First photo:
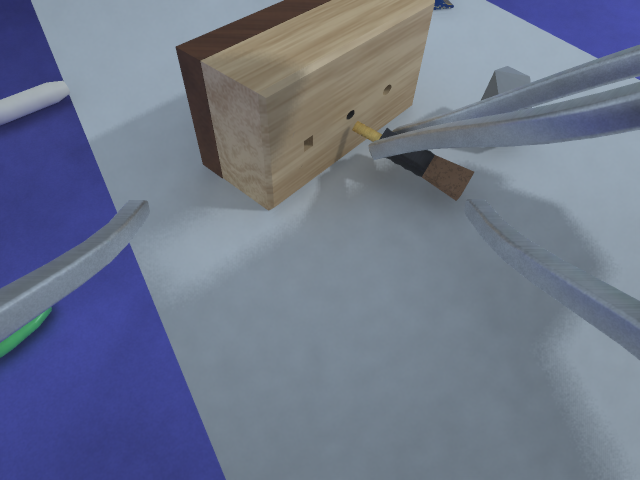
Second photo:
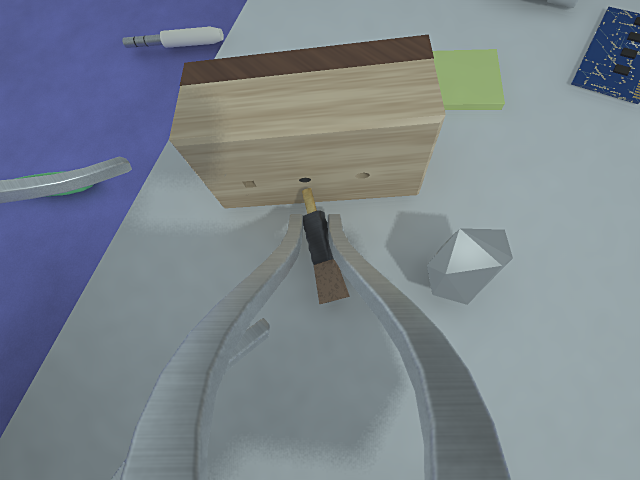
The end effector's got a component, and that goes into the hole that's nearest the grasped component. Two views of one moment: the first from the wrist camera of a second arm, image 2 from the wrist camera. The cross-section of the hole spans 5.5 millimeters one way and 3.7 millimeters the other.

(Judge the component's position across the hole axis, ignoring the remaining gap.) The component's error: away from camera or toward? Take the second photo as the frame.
Away from the camera.
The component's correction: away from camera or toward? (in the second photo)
Toward the camera.
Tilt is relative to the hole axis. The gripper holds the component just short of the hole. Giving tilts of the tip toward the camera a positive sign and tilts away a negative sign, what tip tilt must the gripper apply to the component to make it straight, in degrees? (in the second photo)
-10°
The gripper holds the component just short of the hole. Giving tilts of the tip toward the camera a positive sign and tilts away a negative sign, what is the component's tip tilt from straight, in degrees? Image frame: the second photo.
+10°
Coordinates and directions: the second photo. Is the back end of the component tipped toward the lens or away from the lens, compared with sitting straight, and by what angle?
Away from the lens, 10°
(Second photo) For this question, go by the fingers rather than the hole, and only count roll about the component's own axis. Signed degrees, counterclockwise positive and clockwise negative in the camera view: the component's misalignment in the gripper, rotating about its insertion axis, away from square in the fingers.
26°
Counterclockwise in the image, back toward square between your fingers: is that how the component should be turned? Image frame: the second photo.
No
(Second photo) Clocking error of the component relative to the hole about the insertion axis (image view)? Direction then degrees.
CCW 21 deg
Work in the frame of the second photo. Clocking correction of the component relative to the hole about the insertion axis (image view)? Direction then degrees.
CW 21 deg
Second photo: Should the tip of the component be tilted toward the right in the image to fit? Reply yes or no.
yes
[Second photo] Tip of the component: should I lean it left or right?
Right.
